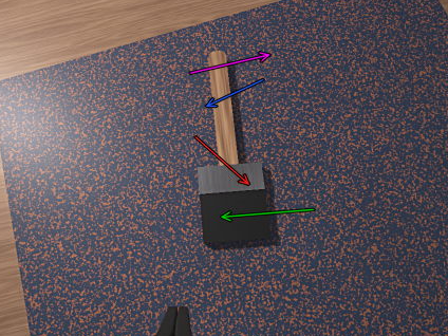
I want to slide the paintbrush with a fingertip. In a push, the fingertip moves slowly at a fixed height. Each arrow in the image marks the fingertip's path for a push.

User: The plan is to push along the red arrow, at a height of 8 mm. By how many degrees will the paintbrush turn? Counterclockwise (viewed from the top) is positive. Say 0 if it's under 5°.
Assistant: 0
